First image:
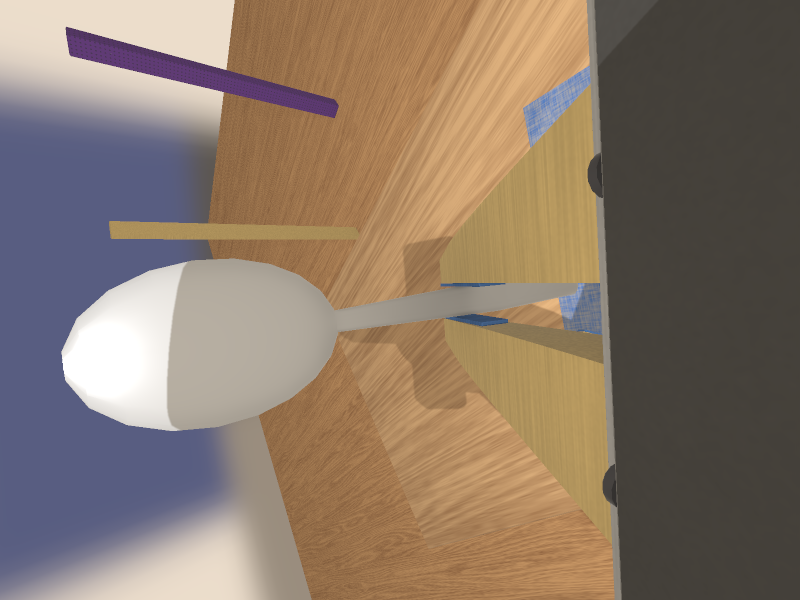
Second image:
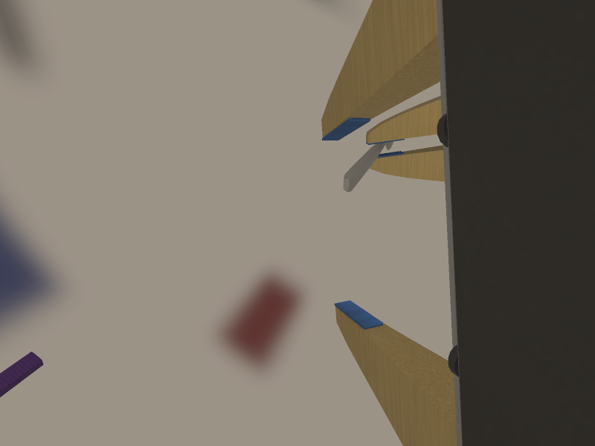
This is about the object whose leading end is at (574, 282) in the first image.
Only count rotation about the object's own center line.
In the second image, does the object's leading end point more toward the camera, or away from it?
toward
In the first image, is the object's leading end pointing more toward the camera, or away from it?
away
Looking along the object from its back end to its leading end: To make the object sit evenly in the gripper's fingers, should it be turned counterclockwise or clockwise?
clockwise
